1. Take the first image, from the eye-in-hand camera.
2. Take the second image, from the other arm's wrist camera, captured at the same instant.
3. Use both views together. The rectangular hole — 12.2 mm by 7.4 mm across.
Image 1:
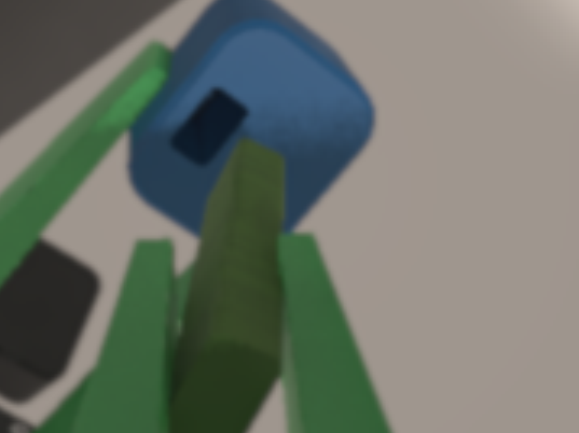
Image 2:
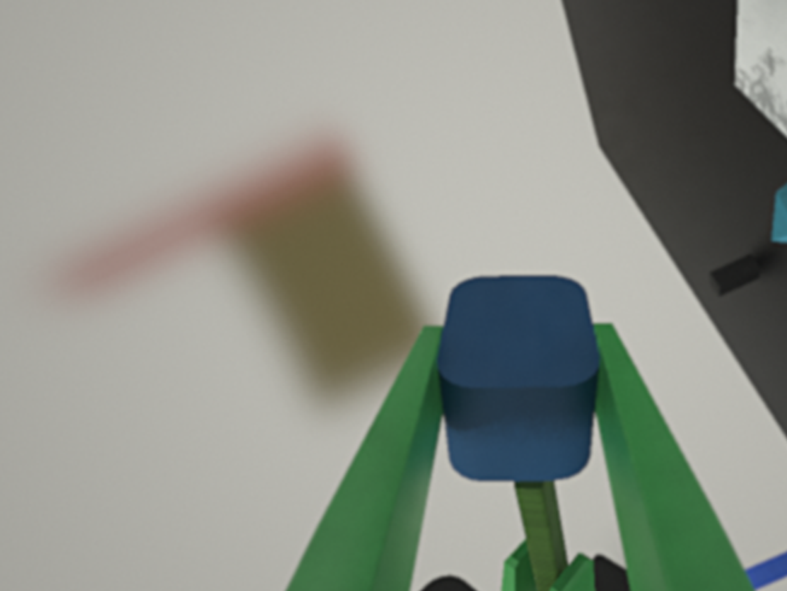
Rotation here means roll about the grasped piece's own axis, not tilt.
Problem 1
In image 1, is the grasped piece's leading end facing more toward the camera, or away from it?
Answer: Away

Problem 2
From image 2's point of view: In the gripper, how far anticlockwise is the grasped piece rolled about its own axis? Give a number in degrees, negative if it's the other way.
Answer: +28

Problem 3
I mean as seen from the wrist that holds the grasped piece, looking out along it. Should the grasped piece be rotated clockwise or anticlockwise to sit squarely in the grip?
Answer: Anticlockwise
